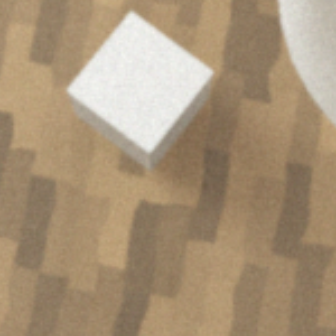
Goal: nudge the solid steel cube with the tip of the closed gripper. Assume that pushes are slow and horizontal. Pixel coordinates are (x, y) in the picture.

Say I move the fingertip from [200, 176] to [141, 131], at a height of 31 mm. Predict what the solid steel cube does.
It slides, and turns clockwise by about 15° (seen from above).
